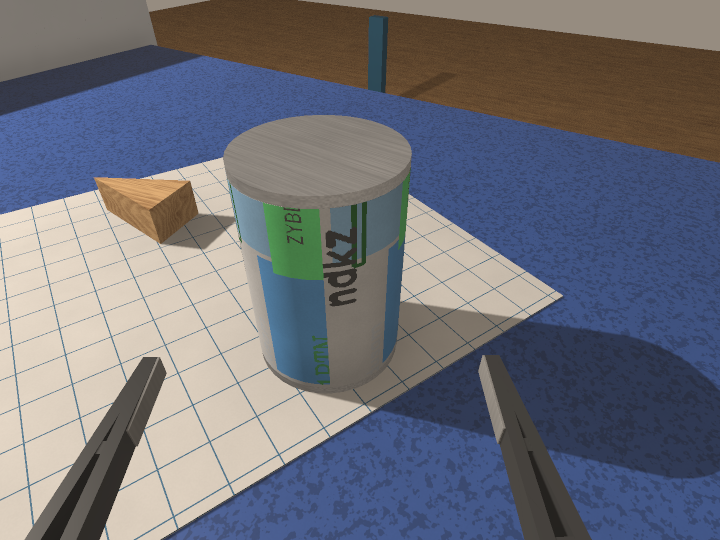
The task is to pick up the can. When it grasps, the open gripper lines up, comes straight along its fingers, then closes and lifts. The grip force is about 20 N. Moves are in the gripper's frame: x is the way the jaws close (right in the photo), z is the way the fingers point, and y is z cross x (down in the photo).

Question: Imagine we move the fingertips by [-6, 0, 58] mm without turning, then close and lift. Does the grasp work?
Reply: No
